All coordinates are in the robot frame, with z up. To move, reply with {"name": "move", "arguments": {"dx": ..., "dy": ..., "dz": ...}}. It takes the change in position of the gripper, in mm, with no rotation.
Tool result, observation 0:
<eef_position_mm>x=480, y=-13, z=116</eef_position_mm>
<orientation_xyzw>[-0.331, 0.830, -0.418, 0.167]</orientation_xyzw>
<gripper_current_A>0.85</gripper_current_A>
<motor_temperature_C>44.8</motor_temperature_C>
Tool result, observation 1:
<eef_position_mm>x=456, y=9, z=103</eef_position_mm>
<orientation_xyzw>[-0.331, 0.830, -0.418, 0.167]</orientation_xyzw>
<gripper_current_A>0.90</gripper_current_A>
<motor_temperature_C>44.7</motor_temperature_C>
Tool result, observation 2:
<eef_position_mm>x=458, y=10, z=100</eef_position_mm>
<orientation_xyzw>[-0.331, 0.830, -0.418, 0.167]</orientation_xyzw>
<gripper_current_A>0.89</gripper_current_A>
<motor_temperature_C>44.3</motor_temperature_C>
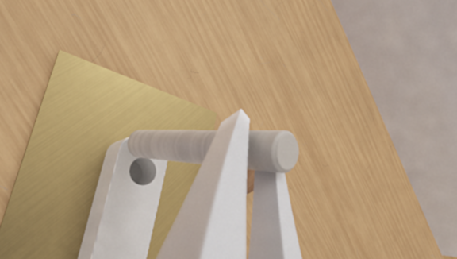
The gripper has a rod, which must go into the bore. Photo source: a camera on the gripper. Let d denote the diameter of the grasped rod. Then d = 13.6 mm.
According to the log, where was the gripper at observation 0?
x=480, y=-13, z=116
